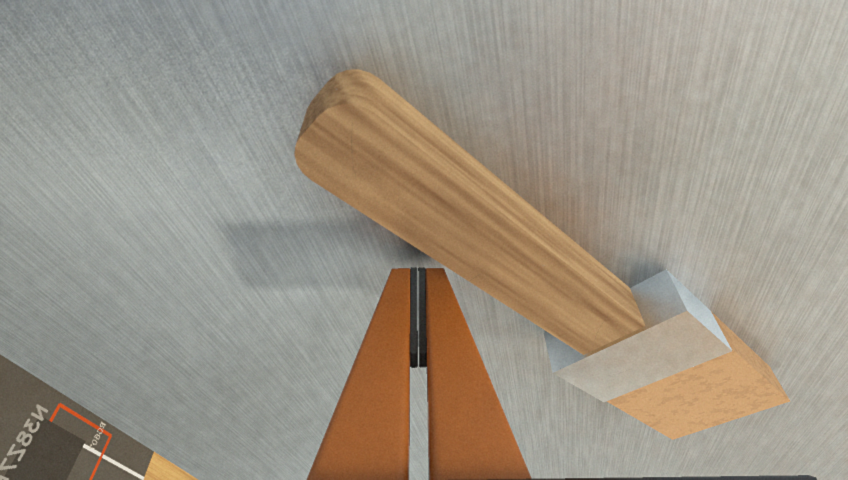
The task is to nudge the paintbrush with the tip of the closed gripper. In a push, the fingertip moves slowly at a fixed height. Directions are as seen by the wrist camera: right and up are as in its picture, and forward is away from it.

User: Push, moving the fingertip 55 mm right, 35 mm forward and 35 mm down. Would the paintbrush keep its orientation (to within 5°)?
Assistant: No.
